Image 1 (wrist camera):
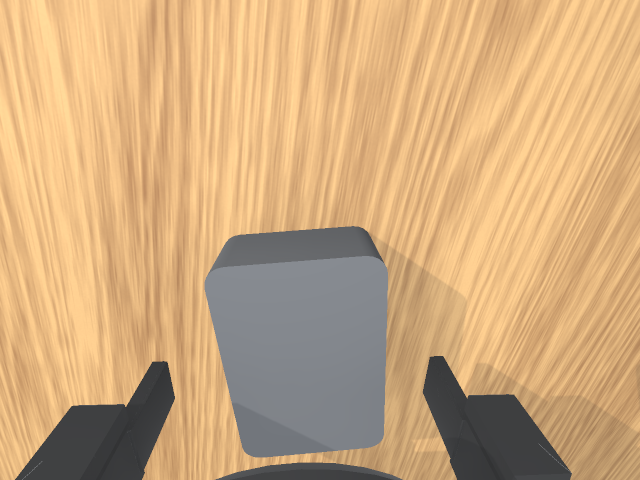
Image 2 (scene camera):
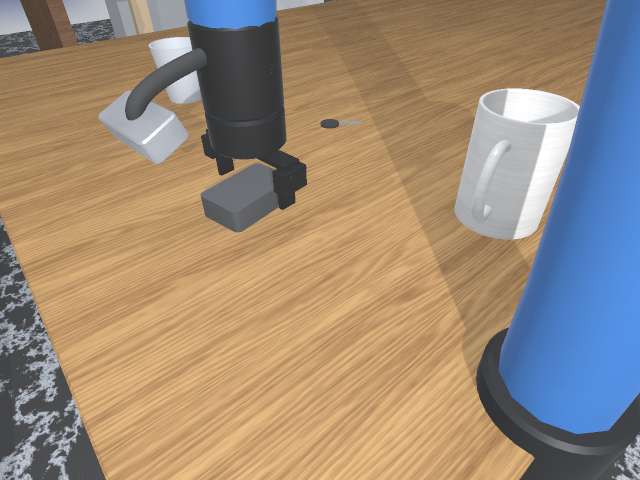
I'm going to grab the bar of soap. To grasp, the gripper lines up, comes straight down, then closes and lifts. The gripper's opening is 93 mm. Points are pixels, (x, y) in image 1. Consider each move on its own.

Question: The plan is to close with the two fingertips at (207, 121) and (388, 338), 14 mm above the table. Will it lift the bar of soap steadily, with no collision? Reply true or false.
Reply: false

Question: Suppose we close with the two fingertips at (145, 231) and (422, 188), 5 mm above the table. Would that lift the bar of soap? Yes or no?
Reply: No

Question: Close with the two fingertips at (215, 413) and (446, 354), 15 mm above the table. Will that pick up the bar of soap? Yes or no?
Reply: Yes

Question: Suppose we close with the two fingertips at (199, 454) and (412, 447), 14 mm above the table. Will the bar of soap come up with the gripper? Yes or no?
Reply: No

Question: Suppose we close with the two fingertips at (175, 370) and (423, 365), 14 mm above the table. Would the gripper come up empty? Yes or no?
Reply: No

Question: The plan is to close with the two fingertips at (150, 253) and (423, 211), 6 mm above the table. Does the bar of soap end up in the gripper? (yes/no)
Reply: yes

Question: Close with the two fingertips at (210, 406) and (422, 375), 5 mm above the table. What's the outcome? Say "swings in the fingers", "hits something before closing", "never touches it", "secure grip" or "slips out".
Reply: secure grip

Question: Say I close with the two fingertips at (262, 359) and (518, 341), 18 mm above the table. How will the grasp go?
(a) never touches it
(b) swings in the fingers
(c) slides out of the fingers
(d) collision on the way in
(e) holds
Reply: d

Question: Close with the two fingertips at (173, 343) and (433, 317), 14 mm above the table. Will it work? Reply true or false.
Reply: true

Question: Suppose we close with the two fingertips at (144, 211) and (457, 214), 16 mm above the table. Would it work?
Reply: No
